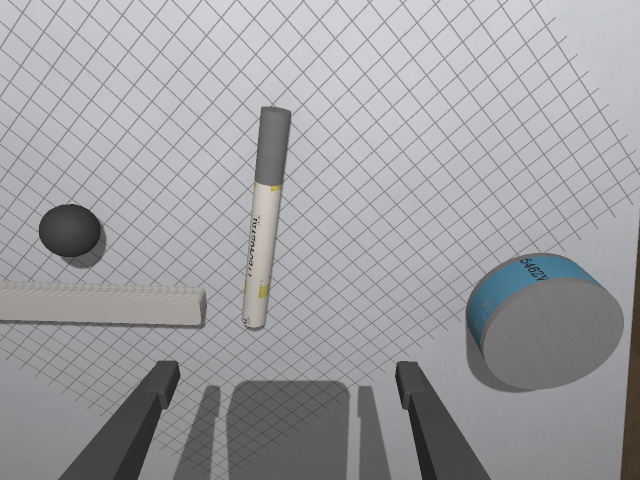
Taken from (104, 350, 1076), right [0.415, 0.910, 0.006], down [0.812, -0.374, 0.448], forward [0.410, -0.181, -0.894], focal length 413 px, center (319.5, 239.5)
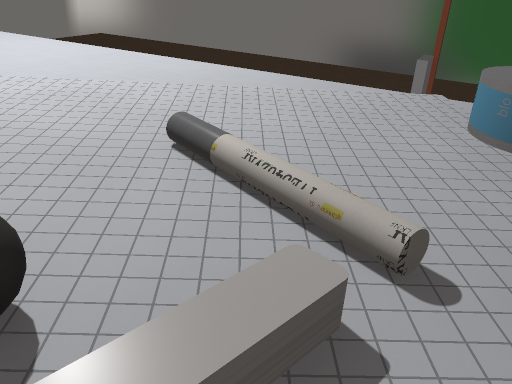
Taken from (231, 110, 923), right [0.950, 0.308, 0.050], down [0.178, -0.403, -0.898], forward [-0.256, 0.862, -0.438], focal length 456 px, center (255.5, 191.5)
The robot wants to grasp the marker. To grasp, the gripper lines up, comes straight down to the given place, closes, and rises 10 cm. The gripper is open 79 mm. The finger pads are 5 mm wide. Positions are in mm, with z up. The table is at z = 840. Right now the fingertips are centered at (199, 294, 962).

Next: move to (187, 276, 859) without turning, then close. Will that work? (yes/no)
no

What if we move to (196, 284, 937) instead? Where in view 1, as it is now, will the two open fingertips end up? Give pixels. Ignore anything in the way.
(172, 328) and (360, 328)

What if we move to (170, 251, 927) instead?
(80, 294) and (264, 294)
